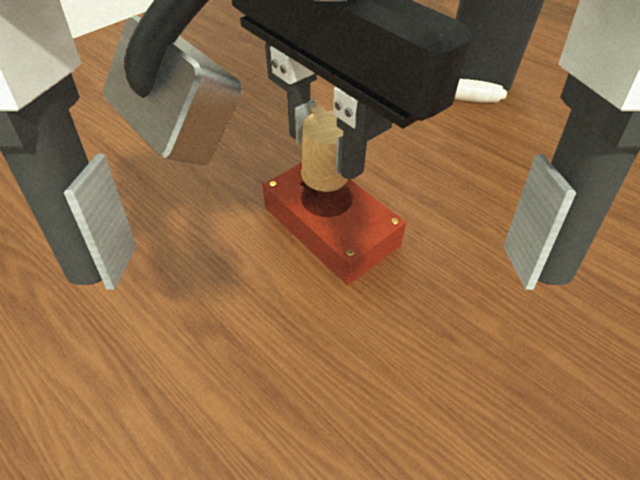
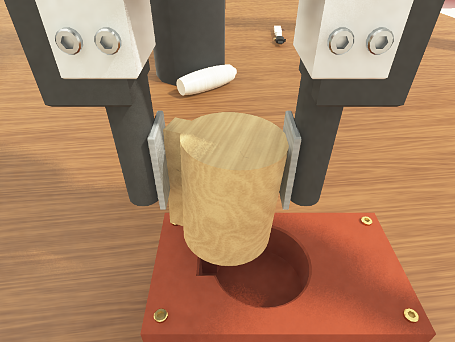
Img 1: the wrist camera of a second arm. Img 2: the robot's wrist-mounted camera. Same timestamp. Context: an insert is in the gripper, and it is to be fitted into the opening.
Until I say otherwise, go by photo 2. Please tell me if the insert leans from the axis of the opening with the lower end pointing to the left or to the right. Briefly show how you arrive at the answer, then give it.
Lower end at (226, 229)
30 mm back along its center line: (232, 166)
If it were straight, that would be at (226, 167)
The difference has a component of 4.9 px to the right
At about 3.11 px/mm, that's 4.9 / 3.11 = 1.6 mm
Its upper end leans asin(1.6 / 30) = 3° that way, so its lower end points to the left
Final answer: Left
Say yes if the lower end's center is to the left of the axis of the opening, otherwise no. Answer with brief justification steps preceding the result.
Lower end at (226, 229), opening at (261, 260)
Gap along the axis ≈ 6.7 mm
Pushed straight in, it lands at (226, 241)
Its miss has a component of 35.7 px to the left
Scale that way ≈ 2.62 px/mm
Offset = 35.7 / 2.62 = 13.6 mm
Final answer: Yes
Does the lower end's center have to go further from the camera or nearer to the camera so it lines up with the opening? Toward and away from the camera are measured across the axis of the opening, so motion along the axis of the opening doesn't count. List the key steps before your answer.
Photo 2: lower end at (226, 229), opening at (261, 260)
Photo 1: lower end at (324, 174), opening at (327, 197)
Let g be the gap along the axis, d the offset away from photo 2's camera, and s the offset to the right in photo 2
s ≈ -13.6 mm
In photo 2 it looks 9.2 mm out along the axis: 0.59 g + 0.81 d + 0.08 s = 9.2
In photo 1 it looks -1.8 mm across the axis (right is positive): 0.8 d + 0.6 s = -1.8
Solving: g = 6.5 mm, d = 8.0 mm
Final answer: Nearer
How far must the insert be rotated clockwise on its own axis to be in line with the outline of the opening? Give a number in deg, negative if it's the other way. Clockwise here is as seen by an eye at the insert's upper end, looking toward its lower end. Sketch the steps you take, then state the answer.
Across its lower end, its midline runs from (180, 216) to (275, 243)
Matched to the opening, that would run from (176, 227) to (275, 231)
So it's rolled about 18° clockwise
Final answer: -18
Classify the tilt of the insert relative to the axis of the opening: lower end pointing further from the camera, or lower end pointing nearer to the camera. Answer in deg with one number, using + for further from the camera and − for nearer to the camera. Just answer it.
-1
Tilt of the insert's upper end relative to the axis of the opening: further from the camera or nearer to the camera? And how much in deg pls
Further, 1°
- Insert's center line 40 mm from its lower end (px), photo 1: (329, 128)
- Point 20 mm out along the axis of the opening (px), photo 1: (327, 175)
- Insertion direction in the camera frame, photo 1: [0.00, 0.63, 0.78]
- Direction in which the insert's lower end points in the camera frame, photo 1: [-0.06, 0.60, 0.79]
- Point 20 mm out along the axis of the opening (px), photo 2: (265, 224)
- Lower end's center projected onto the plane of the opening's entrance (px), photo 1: (324, 181)
